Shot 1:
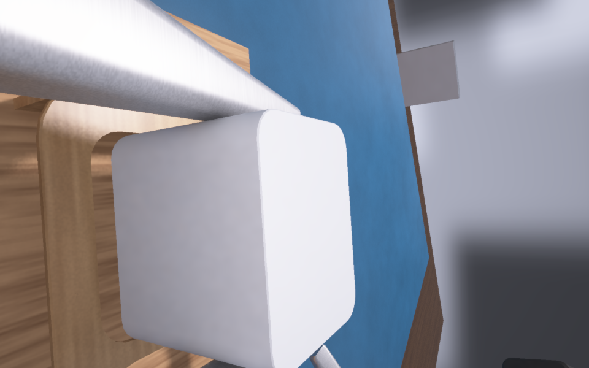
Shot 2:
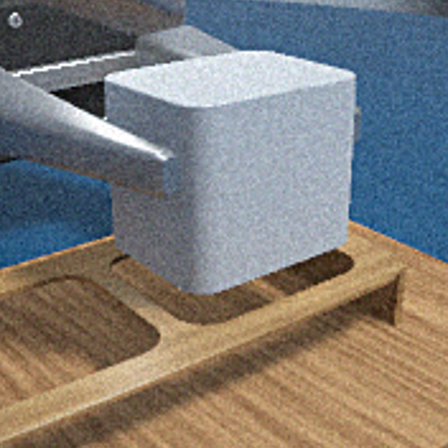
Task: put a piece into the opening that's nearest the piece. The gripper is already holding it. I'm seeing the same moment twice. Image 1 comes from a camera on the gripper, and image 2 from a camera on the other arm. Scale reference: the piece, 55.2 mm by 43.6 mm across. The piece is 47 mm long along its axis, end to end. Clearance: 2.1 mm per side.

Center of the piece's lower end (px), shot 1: [181, 228]
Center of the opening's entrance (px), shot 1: [169, 228]
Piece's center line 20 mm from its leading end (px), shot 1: [231, 229]
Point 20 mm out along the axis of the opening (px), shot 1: [216, 229]
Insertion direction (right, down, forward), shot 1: [-0.86, 0.05, 0.51]
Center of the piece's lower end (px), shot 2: [231, 240]
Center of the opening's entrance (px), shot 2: [232, 263]
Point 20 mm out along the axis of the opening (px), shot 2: [232, 196]
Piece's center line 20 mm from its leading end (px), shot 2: [231, 172]
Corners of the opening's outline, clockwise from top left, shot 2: [97, 262], [258, 211], [367, 263], [196, 333]
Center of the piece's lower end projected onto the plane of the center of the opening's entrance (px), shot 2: [231, 262]
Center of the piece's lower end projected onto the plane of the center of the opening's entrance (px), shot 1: [167, 227]
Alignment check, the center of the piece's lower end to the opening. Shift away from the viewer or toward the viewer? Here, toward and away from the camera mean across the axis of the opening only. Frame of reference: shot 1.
Away
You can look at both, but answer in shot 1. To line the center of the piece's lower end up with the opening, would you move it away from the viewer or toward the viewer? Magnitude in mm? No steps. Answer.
0.9 mm away
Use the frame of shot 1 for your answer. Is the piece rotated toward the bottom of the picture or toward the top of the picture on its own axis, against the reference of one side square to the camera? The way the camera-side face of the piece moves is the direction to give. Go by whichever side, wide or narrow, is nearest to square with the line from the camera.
Down
